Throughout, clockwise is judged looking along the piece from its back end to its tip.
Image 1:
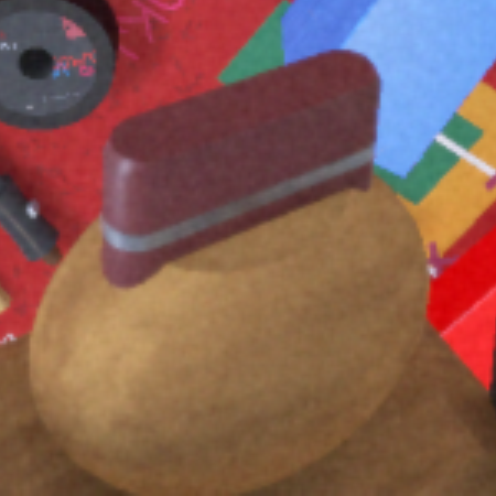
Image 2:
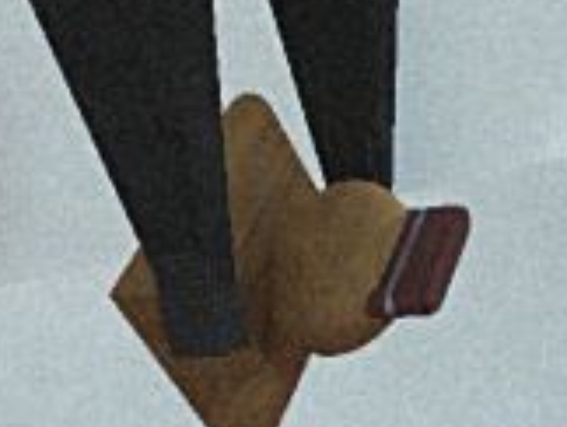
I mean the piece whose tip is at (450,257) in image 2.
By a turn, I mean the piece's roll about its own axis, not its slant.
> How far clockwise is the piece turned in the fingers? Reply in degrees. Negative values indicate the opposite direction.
30
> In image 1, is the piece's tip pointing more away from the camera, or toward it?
toward
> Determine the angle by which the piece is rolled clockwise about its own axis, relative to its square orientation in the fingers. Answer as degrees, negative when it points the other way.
30
